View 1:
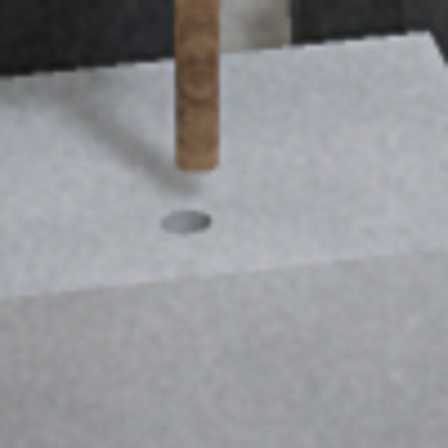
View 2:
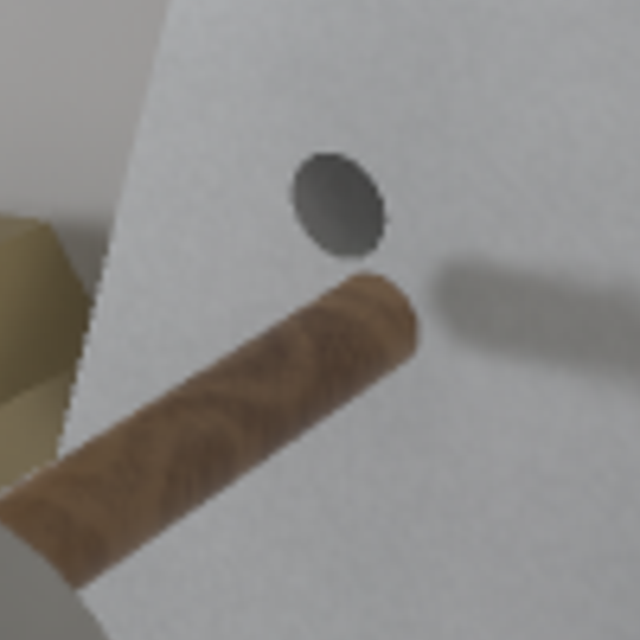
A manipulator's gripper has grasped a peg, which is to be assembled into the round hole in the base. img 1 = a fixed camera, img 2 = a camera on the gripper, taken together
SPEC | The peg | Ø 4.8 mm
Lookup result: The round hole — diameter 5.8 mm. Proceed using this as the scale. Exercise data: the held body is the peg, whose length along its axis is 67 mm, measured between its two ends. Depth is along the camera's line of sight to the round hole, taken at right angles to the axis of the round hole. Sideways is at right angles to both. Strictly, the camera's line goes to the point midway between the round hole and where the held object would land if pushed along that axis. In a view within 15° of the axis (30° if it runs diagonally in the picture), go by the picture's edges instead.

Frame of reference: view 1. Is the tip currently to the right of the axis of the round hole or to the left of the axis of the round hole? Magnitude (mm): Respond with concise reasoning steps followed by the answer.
Tip at [197, 163], round hole at [186, 222]
Gap along the axis ≈ 4.2 mm
Pushed straight in, it lands at [199, 198]
Its miss has a component of 14.6 px to the right
Scale that way ≈ 9.07 px/mm
Offset = 14.6 / 9.07 = 1.6 mm
=> right, 1.6 mm
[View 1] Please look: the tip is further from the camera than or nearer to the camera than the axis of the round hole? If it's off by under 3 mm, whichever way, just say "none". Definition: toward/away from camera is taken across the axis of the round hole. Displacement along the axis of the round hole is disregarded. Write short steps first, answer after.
View 1: tip at [197, 163], round hole at [186, 222]
View 2: tip at [378, 319], round hole at [338, 205]
Let g be the gap along the axis, d the offset away from view 1's camera, and s the offset to the right in view 1
s ≈ 1.6 mm
In view 1 it looks 6.3 mm out along the axis: 0.9 g + 0.44 d = 6.3
In view 2 it looks 5.7 mm across the axis (down is positive): 0.85 d + 0.53 s = 5.7
Solving: g = 4.2 mm, d = 5.7 mm
=> further
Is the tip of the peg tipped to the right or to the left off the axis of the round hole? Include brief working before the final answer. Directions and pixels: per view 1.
Tip at [197, 163]
10 mm back along its center line: [197, 79]
If it were straight, that would be at [192, 79]
The difference has a component of 5.4 px to the right
At about 9.18 px/mm, that's 5.4 / 9.18 = 0.6 mm
Its tail end leans asin(0.6 / 10) = 3° that way, so its tip points to the left
=> left
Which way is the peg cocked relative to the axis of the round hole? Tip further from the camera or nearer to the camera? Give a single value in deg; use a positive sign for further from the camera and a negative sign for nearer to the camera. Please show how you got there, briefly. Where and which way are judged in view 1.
If it were straight, the peg would be seen about 64° from end-on
It's seen about 64° from end-on
Its tail end leans 64 - 64 = 0°
=> 0
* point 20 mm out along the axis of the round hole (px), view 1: [175, 52]
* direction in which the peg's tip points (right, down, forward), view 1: [-0.03, 0.80, 0.60]
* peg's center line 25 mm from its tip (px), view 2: [93, 507]
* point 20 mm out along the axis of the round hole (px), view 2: [133, 310]
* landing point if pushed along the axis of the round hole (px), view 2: [416, 296]
